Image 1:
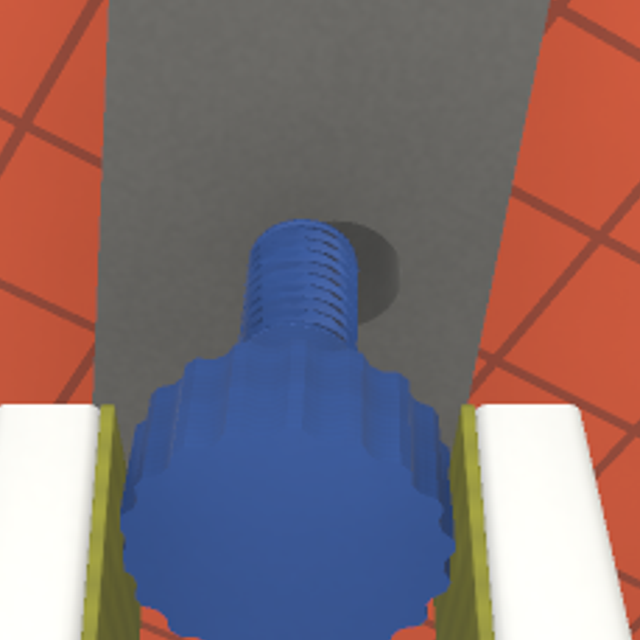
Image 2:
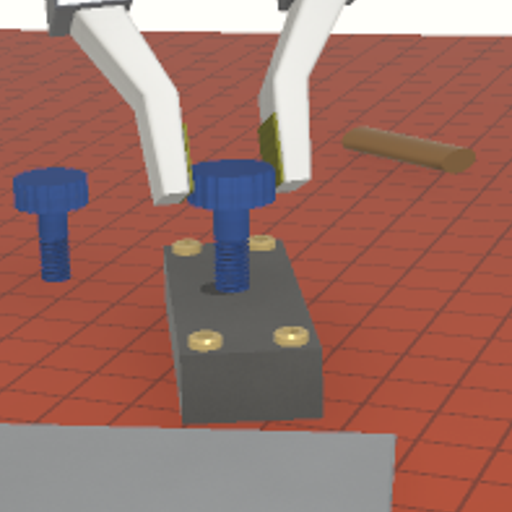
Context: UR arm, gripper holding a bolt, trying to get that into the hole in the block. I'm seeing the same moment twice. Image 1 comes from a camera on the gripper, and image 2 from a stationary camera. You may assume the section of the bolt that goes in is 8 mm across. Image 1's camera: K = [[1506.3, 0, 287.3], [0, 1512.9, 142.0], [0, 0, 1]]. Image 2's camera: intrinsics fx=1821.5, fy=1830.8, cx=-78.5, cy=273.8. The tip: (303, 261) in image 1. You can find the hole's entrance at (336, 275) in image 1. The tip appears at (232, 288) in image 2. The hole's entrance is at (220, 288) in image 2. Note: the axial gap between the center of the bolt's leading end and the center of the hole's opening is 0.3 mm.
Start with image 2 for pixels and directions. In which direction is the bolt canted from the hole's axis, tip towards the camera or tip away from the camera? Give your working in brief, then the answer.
Tip at (232, 288)
20 mm back along its center line: (230, 200)
If it were straight, that would be at (229, 201)
The difference has a component of 0.9 px away from the camera
At about 1.22 px/mm, that's 0.9 / 1.22 = 0.7 mm
Its tail end leans asin(0.7 / 20) = 2° that way, so its tip points towards the camera
Final answer: Towards
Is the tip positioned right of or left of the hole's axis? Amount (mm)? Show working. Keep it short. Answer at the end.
Tip at (232, 288), hole at (220, 288)
Gap along the axis ≈ 0.3 mm
Pushed straight in, it lands at (232, 289)
Its miss has a component of 12.0 px right
Scale that way ≈ 4.53 px/mm
Offset = 12.0 / 4.53 = 2.6 mm
Final answer: Right, 2.6 mm
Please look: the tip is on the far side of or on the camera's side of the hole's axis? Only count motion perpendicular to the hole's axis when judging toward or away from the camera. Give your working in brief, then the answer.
Image 2: tip at (232, 288), hole at (220, 288)
Image 1: tip at (303, 261), hole at (336, 275)
Let g be the gap along the axis, d the offset away from image 2's camera, and s the offset to the right in image 2
s ≈ 2.6 mm
In image 2 it looks 0.0 mm out along the axis: 0.95 g + 0.31 d = 0.0
In image 1 it looks -1.0 mm out along the axis: 0.58 g + 0.8 d - 0.15 s = -1.0
Solving: g = 0.3 mm, d = -1.0 mm
Final answer: Camera's side
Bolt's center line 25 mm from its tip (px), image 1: (286, 523)
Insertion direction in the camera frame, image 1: [0.02, -0.51, 0.86]
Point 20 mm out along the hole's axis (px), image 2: (217, 201)
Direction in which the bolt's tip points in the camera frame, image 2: [0.06, 0.96, 0.26]
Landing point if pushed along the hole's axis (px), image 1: (303, 258)
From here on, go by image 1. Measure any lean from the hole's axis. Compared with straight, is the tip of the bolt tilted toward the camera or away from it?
The tip is tilted 2° toward the camera.
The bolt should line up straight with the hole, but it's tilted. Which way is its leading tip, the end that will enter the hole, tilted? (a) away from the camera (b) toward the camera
b
